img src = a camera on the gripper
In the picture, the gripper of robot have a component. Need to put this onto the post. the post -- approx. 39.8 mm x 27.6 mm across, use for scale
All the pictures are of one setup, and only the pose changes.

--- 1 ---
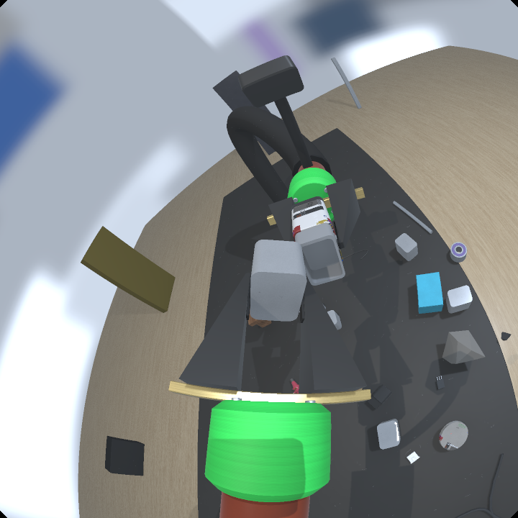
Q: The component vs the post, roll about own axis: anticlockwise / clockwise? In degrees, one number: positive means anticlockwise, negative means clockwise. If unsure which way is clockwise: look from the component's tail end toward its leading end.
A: -28
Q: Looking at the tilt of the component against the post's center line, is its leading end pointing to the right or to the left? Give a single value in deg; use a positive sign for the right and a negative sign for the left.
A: -2
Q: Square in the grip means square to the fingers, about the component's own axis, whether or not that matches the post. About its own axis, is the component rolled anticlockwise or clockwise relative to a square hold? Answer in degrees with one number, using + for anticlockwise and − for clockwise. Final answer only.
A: 0
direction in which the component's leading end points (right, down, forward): [0.06, -0.62, 0.78]
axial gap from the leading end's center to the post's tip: 0.0012 m

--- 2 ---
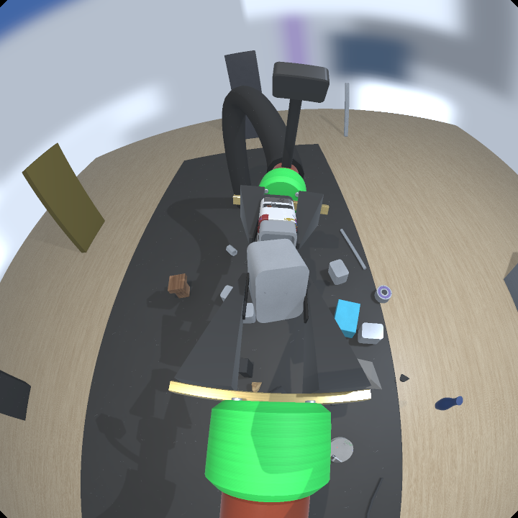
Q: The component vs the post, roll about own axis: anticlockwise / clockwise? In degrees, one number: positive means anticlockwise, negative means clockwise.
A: +3
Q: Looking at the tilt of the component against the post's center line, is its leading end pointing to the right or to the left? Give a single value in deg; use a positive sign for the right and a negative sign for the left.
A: -14
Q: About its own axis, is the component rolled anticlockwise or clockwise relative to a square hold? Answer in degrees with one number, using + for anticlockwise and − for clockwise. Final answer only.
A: +3
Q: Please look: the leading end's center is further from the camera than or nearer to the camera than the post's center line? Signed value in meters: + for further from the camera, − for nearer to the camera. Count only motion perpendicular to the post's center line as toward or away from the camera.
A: -0.0005
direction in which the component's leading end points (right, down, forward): [-0.19, -0.55, 0.81]
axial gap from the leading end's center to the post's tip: 0.0157 m

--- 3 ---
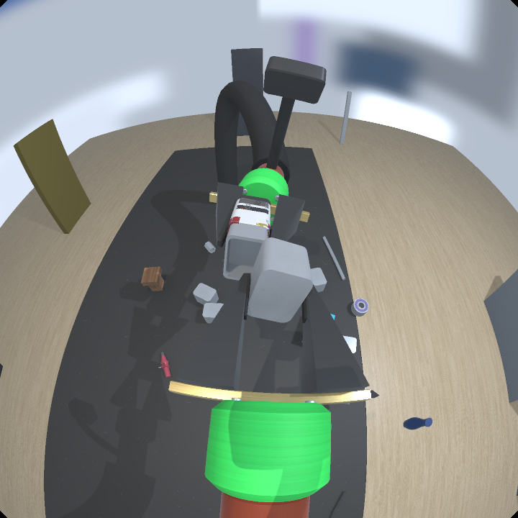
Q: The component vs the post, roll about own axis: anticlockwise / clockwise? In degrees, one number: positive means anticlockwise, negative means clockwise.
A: -7
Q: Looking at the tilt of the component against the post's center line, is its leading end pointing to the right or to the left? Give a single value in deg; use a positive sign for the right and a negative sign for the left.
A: 0
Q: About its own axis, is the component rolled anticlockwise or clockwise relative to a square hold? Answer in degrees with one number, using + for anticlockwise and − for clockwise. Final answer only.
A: -14
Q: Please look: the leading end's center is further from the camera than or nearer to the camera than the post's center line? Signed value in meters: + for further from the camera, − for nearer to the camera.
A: +0.0013
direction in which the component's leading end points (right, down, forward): [0.06, -0.62, 0.78]
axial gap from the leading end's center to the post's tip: 0.0010 m

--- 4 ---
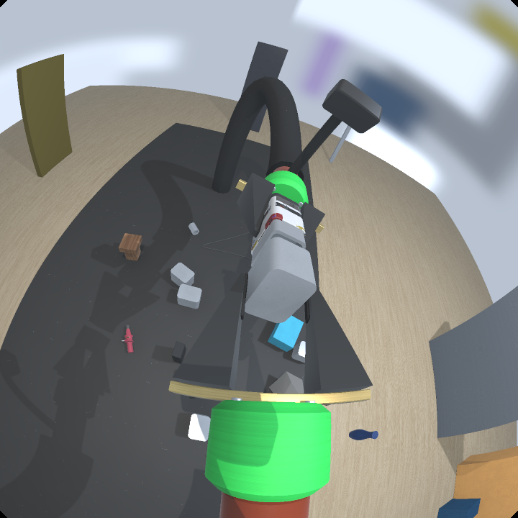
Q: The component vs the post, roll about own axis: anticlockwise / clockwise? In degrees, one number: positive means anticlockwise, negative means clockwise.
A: 0
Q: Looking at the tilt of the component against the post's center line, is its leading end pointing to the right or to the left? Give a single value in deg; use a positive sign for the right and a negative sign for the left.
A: 0
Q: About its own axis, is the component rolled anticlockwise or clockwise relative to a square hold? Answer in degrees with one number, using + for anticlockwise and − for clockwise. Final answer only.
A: -25
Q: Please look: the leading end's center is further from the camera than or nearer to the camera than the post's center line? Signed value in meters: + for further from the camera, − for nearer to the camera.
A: +0.0003
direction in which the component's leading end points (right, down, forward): [0.06, -0.62, 0.78]
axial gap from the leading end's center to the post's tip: 0.0106 m

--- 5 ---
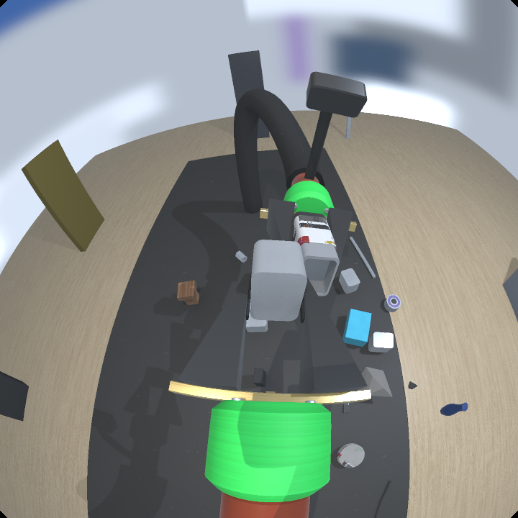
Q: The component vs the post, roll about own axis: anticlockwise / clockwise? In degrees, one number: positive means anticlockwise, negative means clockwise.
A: +1
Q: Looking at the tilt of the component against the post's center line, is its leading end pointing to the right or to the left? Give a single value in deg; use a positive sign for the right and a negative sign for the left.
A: -1
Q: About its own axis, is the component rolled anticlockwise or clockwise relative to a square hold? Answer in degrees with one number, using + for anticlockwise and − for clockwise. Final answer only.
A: 0
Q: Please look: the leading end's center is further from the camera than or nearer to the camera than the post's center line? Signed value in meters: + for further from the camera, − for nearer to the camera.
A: -0.0172
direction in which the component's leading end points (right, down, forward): [0.03, -0.62, 0.78]
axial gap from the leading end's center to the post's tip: 0.0014 m
